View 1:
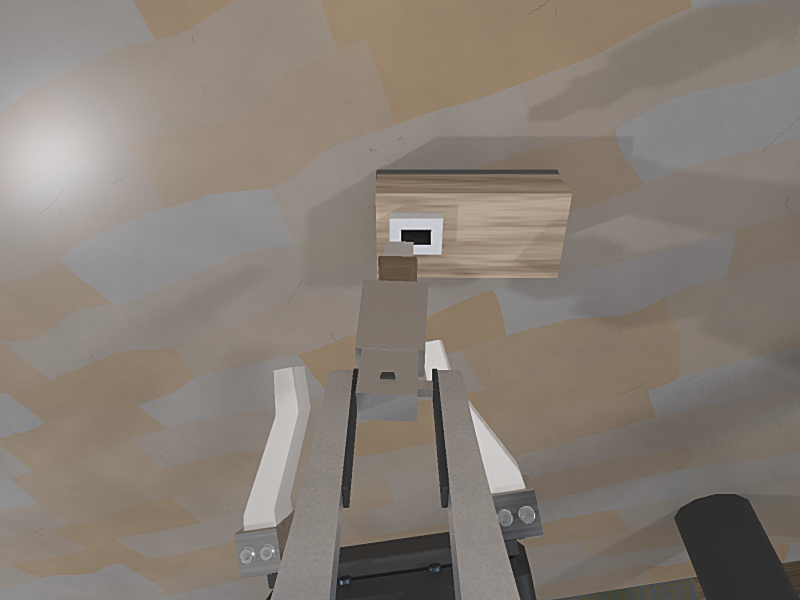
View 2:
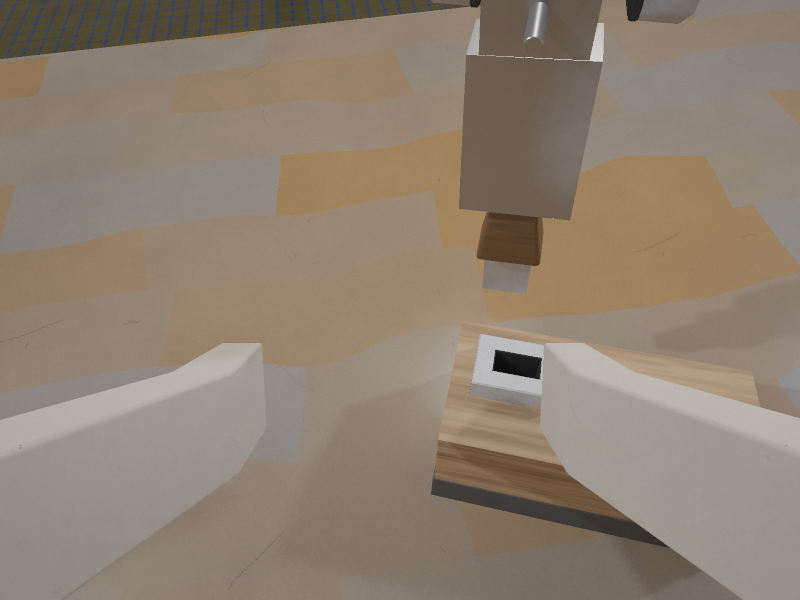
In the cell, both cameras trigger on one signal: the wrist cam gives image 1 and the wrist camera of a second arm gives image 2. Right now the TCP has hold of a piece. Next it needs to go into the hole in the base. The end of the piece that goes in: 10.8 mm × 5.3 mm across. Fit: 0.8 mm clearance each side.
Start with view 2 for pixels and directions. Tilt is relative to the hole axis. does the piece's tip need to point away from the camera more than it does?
no

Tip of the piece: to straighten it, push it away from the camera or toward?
Toward
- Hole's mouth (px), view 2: (517, 364)
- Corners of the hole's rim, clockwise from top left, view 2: (496, 350), (540, 358), (539, 378), (493, 370)
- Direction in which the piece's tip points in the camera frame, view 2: [0.07, 0.58, 0.81]
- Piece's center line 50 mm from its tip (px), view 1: (392, 333)

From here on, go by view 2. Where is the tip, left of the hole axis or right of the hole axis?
Left

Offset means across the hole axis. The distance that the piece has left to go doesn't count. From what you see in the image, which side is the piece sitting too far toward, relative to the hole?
The left
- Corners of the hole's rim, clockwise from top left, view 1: (401, 230), (430, 230), (430, 244), (401, 244)

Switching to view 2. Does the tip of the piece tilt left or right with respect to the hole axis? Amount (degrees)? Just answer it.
Right, 2°

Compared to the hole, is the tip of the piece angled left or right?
Right.
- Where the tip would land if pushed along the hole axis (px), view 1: (399, 222)
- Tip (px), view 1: (399, 247)
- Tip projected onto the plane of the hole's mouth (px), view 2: (493, 339)
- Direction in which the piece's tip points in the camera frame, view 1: [0.05, -0.61, 0.79]

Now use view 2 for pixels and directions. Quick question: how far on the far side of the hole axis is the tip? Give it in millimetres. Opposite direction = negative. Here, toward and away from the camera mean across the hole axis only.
6.5

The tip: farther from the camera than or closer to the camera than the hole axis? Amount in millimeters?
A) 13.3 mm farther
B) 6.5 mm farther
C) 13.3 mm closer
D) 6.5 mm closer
B
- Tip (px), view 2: (505, 283)

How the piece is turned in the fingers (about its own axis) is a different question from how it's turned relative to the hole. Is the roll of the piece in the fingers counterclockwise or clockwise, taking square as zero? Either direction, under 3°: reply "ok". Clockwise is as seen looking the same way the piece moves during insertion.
ok
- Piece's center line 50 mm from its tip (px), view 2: (527, 110)
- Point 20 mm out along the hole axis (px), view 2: (530, 317)
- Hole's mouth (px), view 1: (416, 237)

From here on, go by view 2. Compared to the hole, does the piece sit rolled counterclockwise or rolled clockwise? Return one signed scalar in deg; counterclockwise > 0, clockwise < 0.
0

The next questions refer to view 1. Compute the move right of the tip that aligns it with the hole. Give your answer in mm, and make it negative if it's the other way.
6.9
